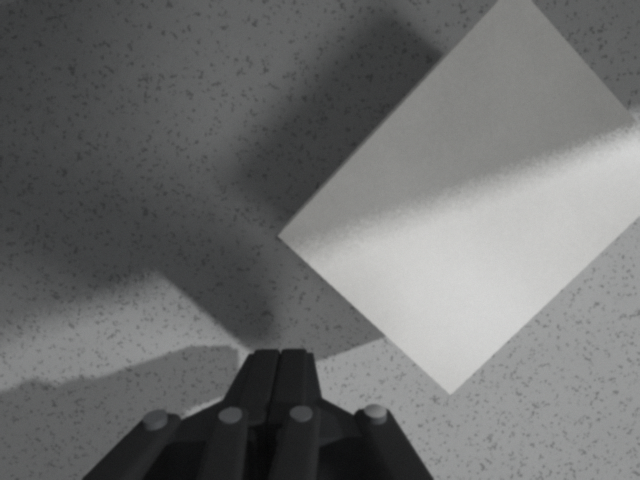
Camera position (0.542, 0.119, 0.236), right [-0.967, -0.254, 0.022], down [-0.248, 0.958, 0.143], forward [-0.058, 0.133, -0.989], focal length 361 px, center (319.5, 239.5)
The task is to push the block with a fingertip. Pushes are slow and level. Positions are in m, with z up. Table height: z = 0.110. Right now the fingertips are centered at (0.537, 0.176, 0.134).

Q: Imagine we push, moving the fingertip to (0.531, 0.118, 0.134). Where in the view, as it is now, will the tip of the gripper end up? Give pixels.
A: (350, 193)

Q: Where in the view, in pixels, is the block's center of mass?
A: (446, 201)

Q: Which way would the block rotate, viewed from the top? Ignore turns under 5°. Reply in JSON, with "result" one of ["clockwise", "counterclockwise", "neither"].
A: {"result": "clockwise"}

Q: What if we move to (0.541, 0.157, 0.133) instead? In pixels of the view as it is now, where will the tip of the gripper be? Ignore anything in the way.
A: (282, 313)

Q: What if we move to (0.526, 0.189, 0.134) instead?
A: (306, 424)
